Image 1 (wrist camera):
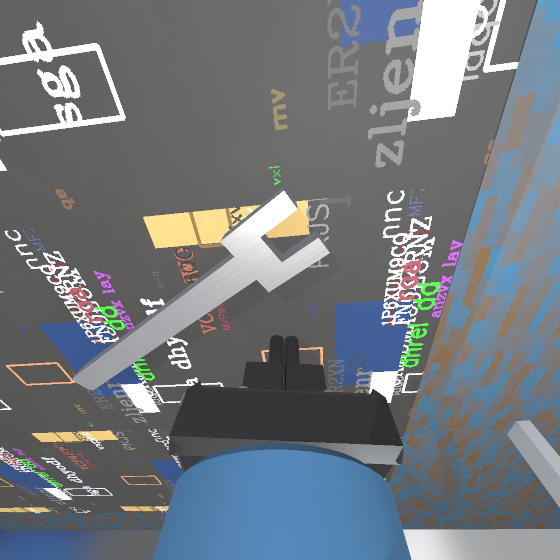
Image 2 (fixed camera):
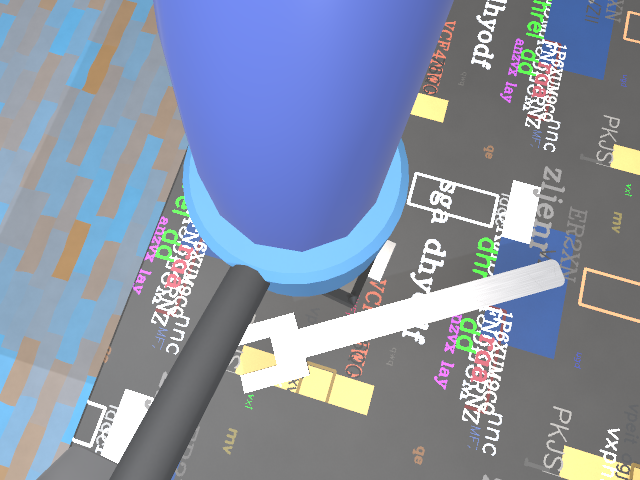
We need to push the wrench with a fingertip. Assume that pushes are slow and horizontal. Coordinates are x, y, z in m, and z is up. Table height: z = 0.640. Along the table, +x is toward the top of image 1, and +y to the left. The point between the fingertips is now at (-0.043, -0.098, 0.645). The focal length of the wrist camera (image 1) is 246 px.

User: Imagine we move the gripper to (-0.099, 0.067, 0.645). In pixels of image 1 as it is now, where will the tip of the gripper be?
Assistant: (61, 392)

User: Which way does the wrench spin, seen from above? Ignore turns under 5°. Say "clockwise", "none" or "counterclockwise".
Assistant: none
